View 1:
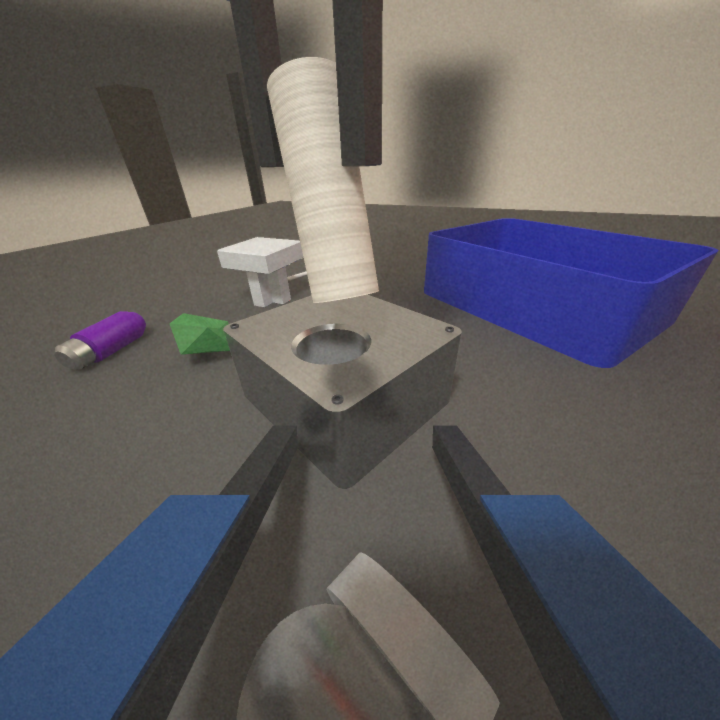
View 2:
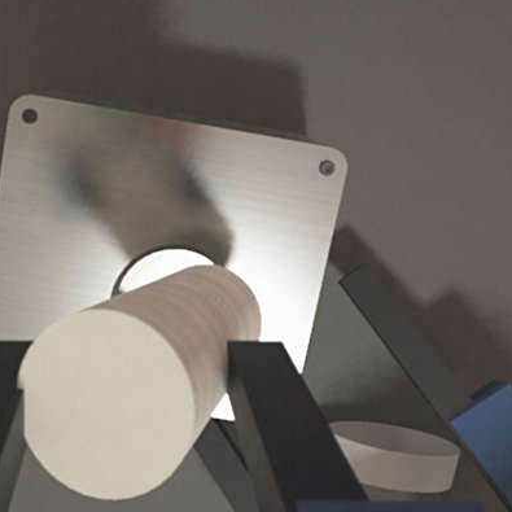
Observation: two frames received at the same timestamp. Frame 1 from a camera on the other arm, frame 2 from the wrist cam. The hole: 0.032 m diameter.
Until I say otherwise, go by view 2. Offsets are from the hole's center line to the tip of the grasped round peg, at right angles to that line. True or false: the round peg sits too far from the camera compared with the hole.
False
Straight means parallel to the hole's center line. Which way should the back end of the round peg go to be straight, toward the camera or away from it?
Away from the camera, by 14°.
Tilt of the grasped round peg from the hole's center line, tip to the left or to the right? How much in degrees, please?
15° right
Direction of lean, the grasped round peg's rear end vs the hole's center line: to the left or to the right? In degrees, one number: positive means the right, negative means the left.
-15
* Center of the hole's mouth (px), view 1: (331, 341)
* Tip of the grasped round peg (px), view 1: (346, 296)
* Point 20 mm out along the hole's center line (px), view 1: (327, 300)
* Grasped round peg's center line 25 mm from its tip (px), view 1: (334, 232)
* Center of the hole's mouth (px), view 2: (174, 308)
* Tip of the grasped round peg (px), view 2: (206, 319)
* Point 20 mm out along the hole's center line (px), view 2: (179, 335)
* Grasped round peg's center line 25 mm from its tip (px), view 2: (181, 339)
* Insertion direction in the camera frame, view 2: [0.00, -0.17, 0.98]
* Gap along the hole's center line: 21.3 mm
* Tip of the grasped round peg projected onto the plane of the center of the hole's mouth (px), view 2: (198, 292)
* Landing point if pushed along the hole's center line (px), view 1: (349, 341)
